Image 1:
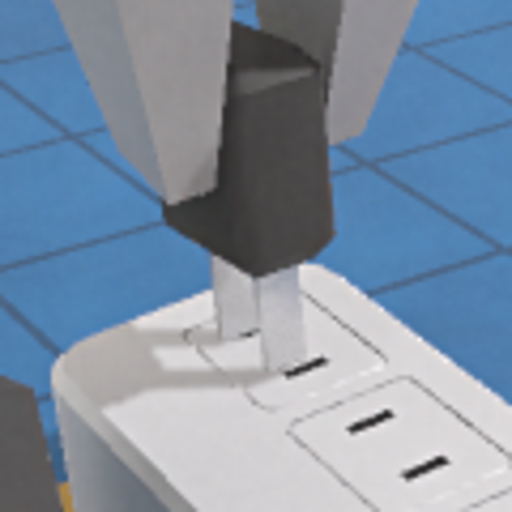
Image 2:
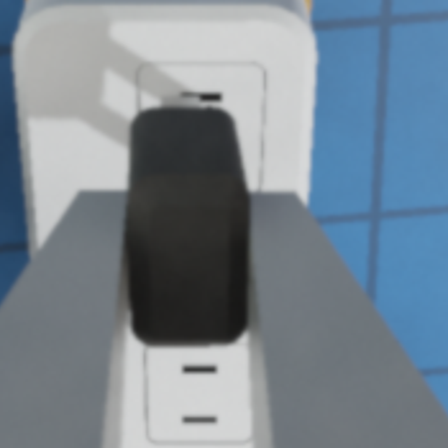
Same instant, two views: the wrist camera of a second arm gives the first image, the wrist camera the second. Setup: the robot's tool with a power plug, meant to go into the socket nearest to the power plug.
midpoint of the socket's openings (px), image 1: (282, 347)
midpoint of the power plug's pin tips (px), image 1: (262, 349)
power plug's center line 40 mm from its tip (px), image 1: (229, 69)
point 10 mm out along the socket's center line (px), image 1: (278, 286)
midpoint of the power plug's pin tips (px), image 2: (180, 135)
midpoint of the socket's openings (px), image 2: (200, 131)
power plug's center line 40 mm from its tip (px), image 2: (188, 260)
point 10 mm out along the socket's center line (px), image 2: (201, 164)
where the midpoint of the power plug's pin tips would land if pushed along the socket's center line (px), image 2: (180, 132)
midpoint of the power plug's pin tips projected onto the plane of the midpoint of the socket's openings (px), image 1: (262, 356)

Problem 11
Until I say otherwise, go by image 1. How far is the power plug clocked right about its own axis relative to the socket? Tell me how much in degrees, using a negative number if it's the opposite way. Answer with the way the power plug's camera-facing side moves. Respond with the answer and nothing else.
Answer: 0

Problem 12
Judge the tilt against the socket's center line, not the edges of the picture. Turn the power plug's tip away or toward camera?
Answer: away

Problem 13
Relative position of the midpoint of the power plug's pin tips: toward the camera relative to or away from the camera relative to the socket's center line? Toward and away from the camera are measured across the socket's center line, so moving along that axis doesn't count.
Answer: toward

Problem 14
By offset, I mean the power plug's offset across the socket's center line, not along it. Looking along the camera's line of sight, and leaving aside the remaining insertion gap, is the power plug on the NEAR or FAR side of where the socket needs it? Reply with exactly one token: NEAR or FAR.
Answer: NEAR

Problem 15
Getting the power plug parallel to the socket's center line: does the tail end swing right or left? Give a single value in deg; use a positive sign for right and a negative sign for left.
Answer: 2

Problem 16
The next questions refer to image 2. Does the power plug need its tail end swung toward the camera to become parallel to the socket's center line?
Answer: no

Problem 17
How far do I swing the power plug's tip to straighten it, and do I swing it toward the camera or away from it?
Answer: 7°, toward the camera

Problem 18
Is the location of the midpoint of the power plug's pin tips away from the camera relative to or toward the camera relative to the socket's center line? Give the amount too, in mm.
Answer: away, 0.2 mm
